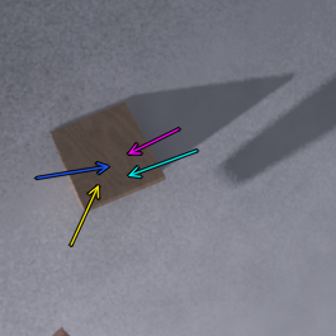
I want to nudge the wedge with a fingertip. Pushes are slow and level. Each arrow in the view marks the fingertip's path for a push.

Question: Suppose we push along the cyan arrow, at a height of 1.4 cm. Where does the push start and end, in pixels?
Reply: From [196, 150] to [129, 175]

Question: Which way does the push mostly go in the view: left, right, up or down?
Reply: left

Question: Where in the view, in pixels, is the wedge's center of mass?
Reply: [109, 165]

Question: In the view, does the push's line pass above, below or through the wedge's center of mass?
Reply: Below it

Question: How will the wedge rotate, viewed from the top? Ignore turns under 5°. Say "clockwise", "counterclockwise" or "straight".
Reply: clockwise
